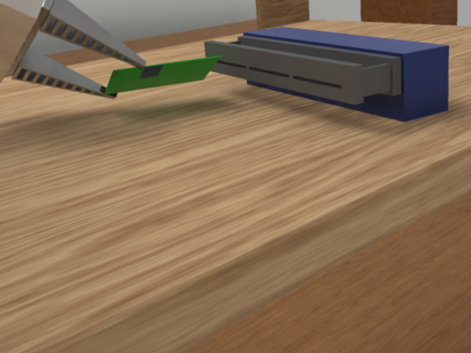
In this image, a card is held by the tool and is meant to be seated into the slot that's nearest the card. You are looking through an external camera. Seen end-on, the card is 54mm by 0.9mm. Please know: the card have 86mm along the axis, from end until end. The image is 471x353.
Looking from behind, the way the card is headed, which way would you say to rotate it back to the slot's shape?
Clockwise.
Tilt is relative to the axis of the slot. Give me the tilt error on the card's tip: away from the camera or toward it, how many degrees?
Toward the camera, 9°
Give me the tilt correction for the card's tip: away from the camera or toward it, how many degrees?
Away from the camera, 9°
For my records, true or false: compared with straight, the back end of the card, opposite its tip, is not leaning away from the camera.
False
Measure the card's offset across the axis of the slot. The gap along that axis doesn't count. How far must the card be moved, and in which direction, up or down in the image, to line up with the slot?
1.4 mm up
